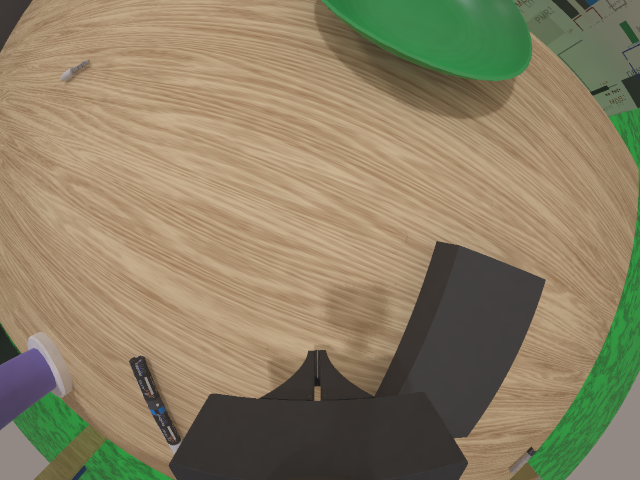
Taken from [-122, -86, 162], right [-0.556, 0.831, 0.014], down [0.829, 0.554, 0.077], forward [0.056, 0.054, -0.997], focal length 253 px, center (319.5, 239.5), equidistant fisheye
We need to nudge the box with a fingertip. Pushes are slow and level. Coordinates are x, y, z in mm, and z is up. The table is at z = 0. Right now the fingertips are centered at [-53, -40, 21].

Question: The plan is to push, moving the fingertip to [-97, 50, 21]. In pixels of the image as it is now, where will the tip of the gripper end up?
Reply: [455, 358]

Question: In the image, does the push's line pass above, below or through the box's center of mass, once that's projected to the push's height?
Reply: Through it

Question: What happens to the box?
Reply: It slides along with almost no turn.

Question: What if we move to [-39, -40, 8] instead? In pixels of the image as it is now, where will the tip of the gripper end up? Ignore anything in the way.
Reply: [306, 358]
